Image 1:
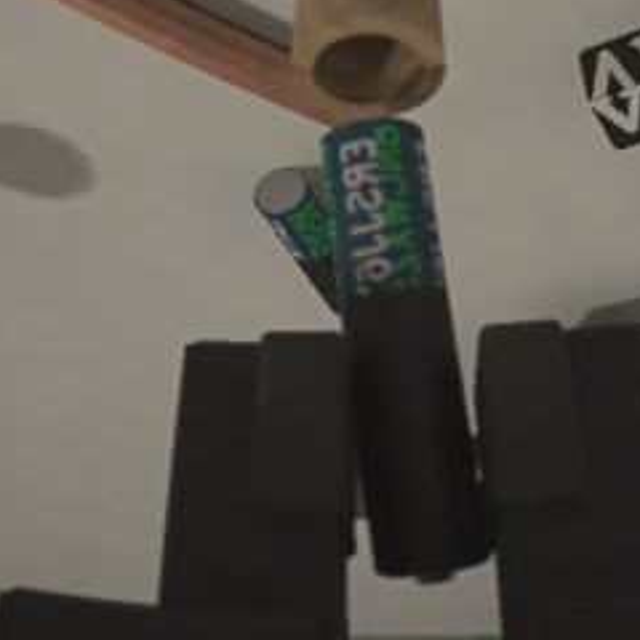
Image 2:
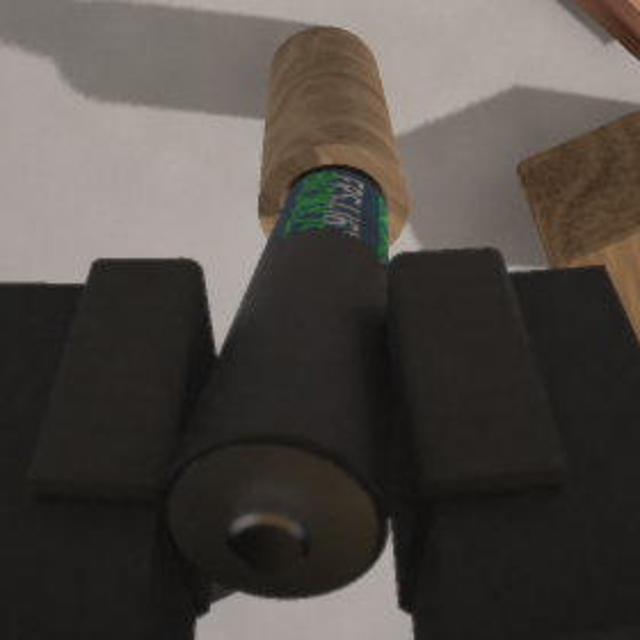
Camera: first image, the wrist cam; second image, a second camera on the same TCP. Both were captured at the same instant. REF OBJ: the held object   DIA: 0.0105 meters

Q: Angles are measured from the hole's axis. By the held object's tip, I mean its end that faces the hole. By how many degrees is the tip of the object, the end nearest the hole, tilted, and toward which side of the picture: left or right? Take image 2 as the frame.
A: 5° to the right
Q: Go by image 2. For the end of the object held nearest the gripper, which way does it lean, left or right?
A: left
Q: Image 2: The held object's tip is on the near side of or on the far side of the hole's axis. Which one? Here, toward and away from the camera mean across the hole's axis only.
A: Near side
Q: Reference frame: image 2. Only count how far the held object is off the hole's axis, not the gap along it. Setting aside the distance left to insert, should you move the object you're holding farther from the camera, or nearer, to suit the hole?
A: Farther
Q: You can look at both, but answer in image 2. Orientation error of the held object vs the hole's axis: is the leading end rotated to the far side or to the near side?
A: Far side
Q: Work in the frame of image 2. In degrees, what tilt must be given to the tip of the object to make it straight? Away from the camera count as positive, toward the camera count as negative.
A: -17°
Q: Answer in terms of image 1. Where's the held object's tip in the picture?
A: [371, 134]
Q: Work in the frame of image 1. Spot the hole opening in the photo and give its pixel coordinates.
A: [368, 71]
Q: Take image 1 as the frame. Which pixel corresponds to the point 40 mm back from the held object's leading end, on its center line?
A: [427, 528]
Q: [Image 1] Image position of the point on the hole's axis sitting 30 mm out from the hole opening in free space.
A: [370, 335]
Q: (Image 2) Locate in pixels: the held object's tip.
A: [334, 220]
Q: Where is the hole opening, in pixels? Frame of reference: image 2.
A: [333, 210]
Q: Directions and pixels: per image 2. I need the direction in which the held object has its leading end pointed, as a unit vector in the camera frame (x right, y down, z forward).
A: [0.11, -0.20, 0.97]
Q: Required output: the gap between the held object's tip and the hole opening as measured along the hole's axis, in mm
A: 6 mm
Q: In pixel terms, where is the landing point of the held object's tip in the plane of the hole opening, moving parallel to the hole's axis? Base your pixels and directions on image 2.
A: [332, 187]
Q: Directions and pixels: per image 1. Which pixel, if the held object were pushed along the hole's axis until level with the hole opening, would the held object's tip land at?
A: [370, 89]
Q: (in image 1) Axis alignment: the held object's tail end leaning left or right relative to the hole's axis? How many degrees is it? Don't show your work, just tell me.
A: Right, 6 deg
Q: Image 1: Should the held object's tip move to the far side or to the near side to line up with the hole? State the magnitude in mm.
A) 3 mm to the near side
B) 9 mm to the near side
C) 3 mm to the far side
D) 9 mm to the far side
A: A
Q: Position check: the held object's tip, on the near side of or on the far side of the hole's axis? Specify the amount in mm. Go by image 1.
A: Far side, 3 mm
